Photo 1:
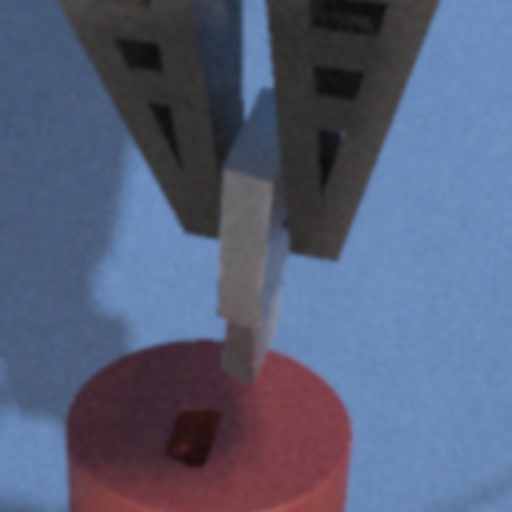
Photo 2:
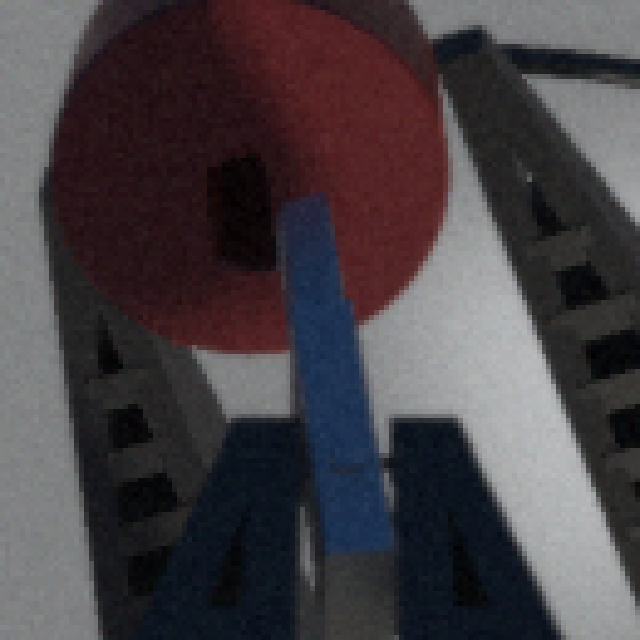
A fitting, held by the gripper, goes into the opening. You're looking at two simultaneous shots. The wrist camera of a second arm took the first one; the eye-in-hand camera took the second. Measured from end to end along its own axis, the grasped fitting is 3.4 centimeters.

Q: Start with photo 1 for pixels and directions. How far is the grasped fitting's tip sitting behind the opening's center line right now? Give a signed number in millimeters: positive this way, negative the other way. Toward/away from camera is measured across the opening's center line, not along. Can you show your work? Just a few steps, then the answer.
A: Photo 1: tip at (249, 350), opening at (192, 434)
Photo 2: tip at (303, 237), opening at (240, 214)
Let g be the gap along the axis, d the offset away from photo 1's camera, and s the offset to the right in photo 1
s ≈ 6.2 mm
In photo 1 it looks 9.2 mm out along the axis: 0.77 g + 0.64 d - 0.02 s = 9.2
In photo 2 it looks 1.3 mm out along the axis: 0.45 g - 0.82 d - 0.36 s = 1.3
Solving: g = 10.8 mm, d = 1.6 mm
So: 1.6
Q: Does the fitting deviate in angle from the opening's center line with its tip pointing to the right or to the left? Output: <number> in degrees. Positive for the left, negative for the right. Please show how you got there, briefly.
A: Tip at (249, 350)
30 mm back along its center line: (264, 160)
If it were straight, that would be at (258, 101)
The difference has a component of 5.2 px to the right
At about 10.53 px/mm, that's 5.2 / 10.53 = 0.5 mm
Its back end leans asin(0.5 / 30) = 1° that way, so its tip points to the left
So: 1
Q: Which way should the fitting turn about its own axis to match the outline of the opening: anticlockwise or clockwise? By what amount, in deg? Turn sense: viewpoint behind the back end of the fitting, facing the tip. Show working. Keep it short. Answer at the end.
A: Across its tip, its midline runs from (233, 345) to (265, 355)
Matched to the opening, that would run from (233, 346) to (265, 353)
So it's rolled about 6° clockwise
So: 6 degrees anticlockwise
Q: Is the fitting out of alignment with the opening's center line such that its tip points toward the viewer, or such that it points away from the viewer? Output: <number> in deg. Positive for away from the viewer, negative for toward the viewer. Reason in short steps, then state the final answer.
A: If it were straight, the fitting would be seen about 54° from end-on
It's seen about 36° from end-on
Its back end leans 54 - 36 = 18° toward the viewer, so its tip points away from the viewer
So: 18
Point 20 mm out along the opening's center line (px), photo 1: (193, 286)
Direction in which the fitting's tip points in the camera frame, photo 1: [0.01, 0.66, 0.75]
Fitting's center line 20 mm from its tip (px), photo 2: (334, 441)
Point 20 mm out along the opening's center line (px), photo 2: (230, 337)
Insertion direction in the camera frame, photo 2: [0.03, -0.30, 0.95]
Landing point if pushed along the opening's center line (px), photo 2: (304, 176)
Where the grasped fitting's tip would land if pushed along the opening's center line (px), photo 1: (246, 426)
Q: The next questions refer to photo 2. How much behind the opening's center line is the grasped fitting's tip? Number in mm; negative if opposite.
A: -3.8
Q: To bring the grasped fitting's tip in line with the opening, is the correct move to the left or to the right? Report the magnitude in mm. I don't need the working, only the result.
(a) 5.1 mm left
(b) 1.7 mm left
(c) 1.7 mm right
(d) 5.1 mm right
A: a
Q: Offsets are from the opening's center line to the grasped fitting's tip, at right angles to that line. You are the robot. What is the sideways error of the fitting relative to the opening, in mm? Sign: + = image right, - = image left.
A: +5.1 mm
